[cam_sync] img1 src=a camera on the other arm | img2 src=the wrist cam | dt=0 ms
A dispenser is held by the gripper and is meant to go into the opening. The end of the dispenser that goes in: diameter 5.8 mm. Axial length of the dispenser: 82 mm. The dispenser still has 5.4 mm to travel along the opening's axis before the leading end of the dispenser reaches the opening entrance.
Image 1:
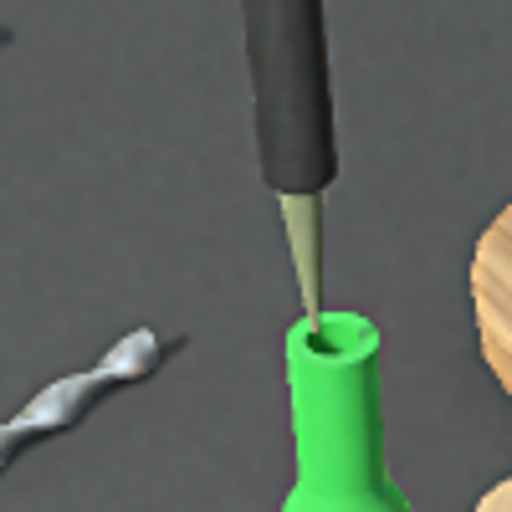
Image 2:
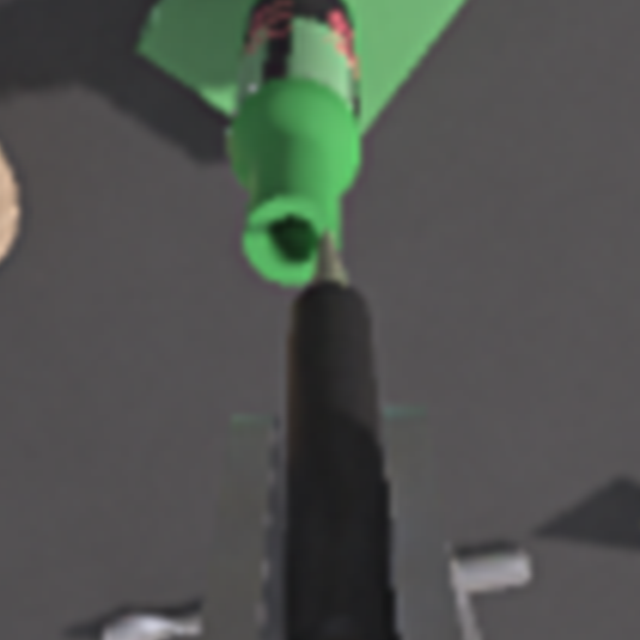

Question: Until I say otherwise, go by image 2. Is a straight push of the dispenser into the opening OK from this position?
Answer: No. Shift the dispenser 4.4 mm to the left and 3.4 mm further from the camera. Then push it straight in.
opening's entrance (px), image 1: (332, 338)
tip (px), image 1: (316, 329)
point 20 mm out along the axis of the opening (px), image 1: (321, 208)
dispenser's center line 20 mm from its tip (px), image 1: (301, 193)
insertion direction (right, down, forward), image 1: [0.03, 0.72, 0.69]
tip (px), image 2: (326, 233)
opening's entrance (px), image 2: (291, 240)
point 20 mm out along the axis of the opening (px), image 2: (288, 309)
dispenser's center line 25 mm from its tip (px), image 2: (329, 326)
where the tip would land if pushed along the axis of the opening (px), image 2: (326, 216)
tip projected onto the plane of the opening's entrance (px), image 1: (319, 363)
